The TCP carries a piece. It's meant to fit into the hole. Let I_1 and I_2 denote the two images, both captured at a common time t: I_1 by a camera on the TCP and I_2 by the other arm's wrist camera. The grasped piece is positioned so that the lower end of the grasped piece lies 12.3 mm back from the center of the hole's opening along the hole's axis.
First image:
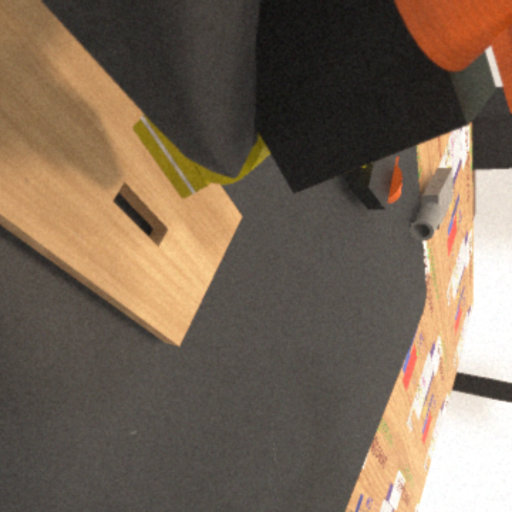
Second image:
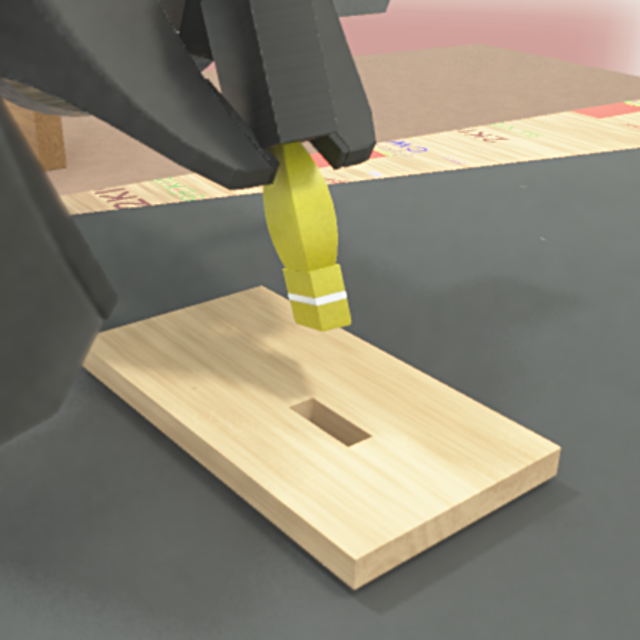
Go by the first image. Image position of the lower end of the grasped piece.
(166, 159)
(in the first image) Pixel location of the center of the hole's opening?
(142, 216)
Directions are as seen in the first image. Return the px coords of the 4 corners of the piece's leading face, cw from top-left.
(132, 129), (151, 118), (196, 185), (181, 197)
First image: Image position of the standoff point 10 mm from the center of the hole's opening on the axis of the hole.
(174, 216)
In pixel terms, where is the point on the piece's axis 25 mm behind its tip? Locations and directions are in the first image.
(239, 104)
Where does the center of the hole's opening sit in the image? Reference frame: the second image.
(329, 421)
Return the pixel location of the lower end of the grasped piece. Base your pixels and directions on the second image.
(322, 324)
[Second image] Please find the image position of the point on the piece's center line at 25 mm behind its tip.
(290, 177)
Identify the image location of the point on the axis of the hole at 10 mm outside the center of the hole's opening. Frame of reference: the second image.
(331, 368)
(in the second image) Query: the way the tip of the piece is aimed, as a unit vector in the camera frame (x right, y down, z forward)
[0.21, 0.96, 0.20]
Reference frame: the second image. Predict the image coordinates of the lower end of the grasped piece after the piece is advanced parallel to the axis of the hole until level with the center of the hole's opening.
(321, 387)
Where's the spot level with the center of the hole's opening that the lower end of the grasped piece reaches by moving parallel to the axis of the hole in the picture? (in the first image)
(125, 162)
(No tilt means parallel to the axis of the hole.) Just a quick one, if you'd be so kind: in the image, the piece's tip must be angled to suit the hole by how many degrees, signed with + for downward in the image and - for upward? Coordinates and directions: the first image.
-14.2°
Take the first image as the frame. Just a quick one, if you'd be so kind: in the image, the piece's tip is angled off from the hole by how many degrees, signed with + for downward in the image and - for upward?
+14.2°
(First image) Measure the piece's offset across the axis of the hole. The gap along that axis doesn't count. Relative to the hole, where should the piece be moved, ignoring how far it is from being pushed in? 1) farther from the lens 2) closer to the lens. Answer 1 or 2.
1
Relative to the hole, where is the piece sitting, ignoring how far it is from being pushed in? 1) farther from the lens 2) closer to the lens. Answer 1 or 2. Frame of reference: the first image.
2
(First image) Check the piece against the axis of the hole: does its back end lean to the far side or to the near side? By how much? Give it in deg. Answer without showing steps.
15.4 degrees to the near side
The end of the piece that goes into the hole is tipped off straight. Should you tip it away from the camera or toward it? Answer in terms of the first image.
toward
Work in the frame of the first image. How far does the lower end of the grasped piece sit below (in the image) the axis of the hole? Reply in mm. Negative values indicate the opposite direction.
-11
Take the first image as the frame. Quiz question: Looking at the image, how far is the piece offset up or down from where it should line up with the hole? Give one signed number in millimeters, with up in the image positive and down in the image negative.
+11 mm
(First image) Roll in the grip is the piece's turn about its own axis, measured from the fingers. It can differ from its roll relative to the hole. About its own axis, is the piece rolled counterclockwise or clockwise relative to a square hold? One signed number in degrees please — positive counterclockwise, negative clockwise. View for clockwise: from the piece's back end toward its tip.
-18.6
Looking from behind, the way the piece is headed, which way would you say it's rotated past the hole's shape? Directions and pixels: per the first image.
Clockwise.
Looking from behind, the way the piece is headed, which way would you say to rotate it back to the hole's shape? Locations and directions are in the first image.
Counterclockwise.
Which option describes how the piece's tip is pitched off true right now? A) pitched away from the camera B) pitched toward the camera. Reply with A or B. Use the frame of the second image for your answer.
B
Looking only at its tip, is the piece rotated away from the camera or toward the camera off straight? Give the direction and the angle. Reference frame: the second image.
Toward the camera, 16.1°
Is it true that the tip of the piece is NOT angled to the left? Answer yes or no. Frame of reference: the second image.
yes
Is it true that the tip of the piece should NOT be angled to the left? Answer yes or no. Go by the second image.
no
